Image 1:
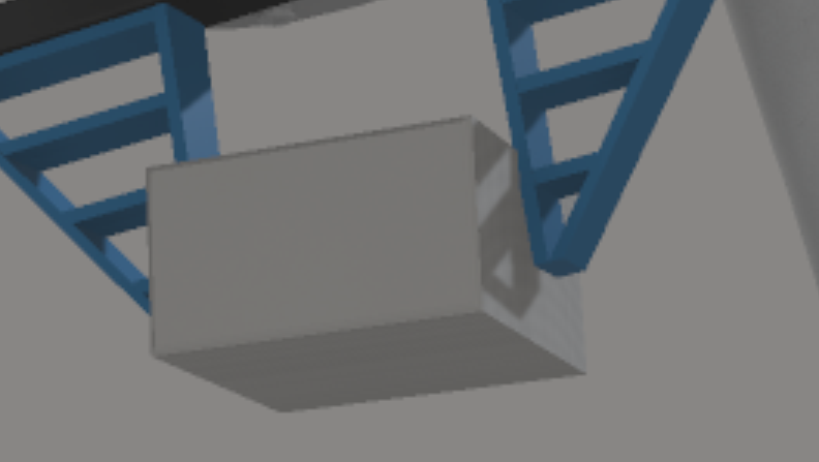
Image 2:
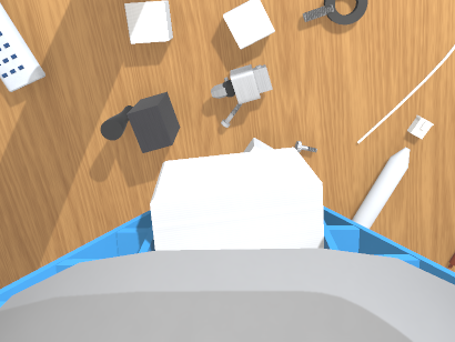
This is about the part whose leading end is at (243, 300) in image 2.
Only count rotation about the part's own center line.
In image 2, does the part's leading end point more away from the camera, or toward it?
away
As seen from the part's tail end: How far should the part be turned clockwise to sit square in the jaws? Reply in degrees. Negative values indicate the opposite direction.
6
